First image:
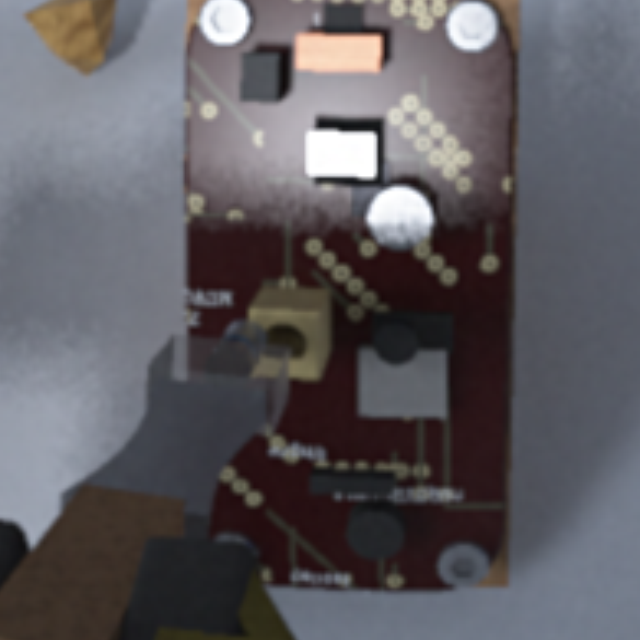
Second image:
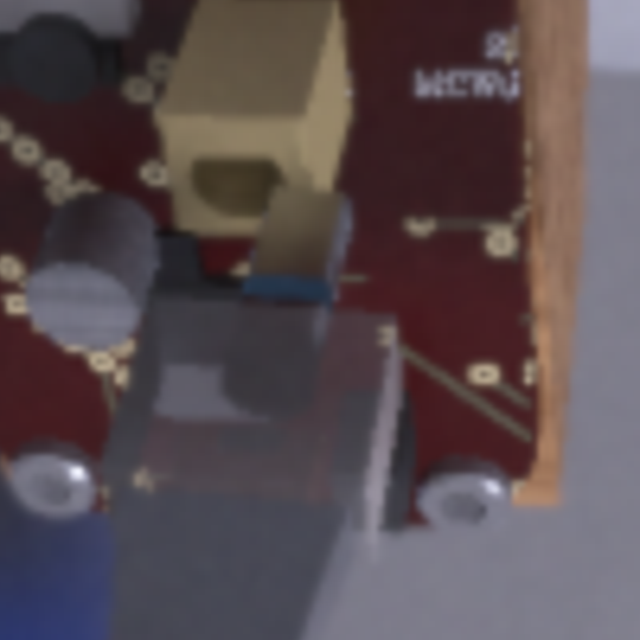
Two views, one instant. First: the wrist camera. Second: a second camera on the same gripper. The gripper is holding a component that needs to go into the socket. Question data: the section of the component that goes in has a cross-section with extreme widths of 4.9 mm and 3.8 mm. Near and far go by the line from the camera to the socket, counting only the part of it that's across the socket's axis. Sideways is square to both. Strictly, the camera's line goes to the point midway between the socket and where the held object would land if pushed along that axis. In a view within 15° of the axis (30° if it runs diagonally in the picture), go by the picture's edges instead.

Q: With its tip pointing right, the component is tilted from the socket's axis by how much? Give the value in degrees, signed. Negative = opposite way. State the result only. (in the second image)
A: 0
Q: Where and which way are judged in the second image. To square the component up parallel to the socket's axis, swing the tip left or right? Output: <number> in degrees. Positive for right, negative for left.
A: 0
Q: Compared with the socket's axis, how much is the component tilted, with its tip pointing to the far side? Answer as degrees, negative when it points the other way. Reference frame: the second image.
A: 0
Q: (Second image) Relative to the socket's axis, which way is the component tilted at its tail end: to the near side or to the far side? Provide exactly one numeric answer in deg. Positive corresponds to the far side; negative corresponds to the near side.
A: 0
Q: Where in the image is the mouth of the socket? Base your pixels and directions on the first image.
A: [284, 345]
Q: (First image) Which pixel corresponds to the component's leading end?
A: [247, 338]
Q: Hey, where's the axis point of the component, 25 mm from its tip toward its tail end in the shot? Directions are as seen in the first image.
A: [205, 407]
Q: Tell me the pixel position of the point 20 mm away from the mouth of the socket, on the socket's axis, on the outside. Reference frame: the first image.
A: [258, 399]
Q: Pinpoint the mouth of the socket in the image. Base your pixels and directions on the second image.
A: [238, 181]
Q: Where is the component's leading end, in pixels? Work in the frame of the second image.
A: [310, 207]
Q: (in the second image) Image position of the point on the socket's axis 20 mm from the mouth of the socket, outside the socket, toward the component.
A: [164, 442]
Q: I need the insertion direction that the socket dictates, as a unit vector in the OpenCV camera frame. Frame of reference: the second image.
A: [-0.02, -0.62, 0.79]
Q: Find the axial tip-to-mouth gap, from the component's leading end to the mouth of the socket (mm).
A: 1.0
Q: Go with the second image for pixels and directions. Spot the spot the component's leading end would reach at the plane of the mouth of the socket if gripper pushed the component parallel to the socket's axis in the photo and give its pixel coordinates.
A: [313, 195]
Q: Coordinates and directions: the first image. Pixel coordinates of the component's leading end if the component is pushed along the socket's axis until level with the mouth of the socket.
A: [248, 336]
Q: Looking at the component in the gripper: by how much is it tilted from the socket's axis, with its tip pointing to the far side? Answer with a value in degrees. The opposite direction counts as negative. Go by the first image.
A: 0
